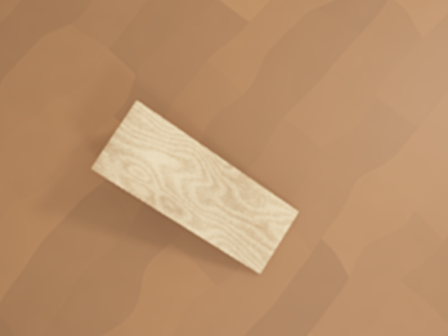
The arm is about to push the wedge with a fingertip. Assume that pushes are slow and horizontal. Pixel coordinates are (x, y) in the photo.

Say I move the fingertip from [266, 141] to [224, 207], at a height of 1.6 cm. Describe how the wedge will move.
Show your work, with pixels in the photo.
In the photo, it goes mostly down.
The center of mass is at [179, 178].
The push's line passes right of the center of mass.
Pushing down, right of the center of mass, turns it clockwise.
Answer: It slides, and turns clockwise by about 25° (seen from above).
